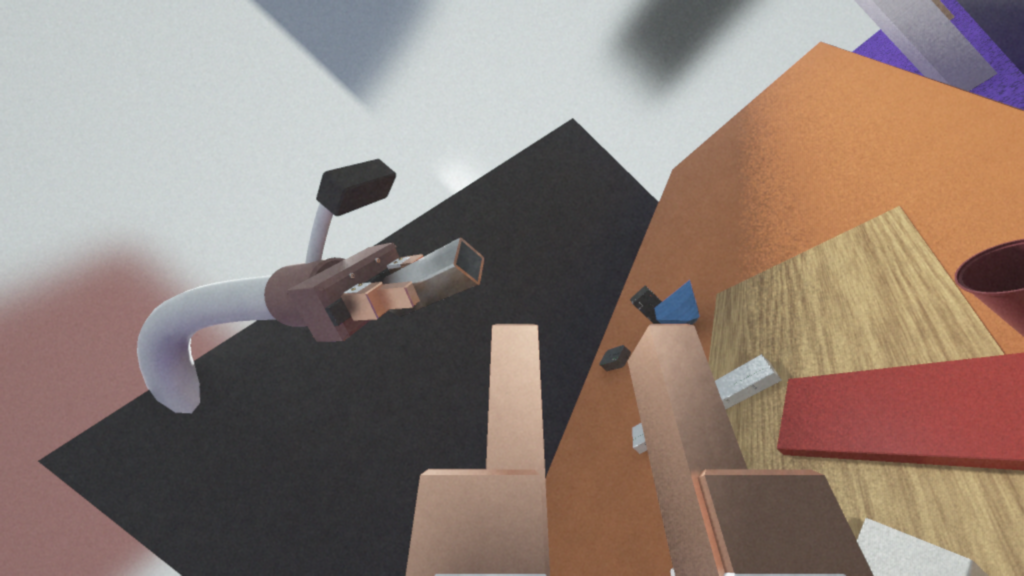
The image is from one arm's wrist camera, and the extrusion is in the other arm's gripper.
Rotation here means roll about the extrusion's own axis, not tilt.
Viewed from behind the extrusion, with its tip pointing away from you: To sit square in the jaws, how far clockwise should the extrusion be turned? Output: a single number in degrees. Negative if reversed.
-28
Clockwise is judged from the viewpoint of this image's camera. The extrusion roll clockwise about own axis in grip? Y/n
no
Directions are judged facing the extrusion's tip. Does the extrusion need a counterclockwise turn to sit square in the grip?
no
